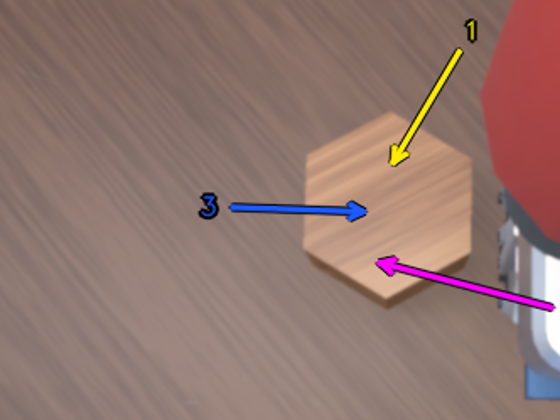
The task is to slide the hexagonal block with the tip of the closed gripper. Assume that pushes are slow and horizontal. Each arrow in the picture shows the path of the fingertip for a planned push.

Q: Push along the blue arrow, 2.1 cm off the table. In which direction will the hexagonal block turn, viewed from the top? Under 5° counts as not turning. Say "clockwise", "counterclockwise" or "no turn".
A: no turn
